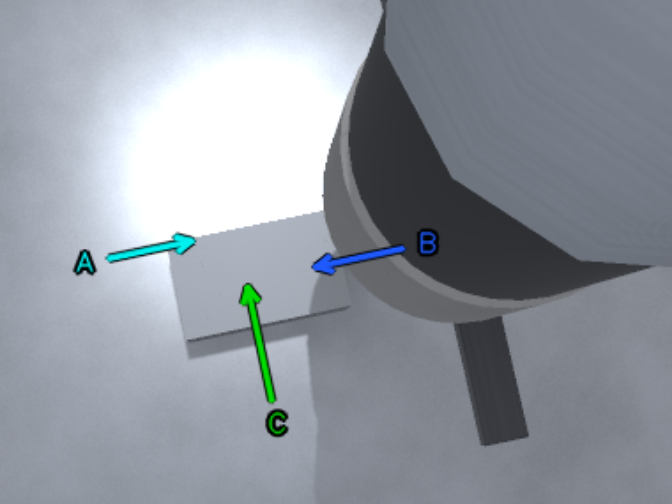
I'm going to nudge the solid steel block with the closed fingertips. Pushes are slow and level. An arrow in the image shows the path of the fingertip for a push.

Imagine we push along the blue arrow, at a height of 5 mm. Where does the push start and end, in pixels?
From (402, 248) to (316, 266)

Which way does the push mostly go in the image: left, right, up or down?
left

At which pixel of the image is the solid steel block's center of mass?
(258, 277)

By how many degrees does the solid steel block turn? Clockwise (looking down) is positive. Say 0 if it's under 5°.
0
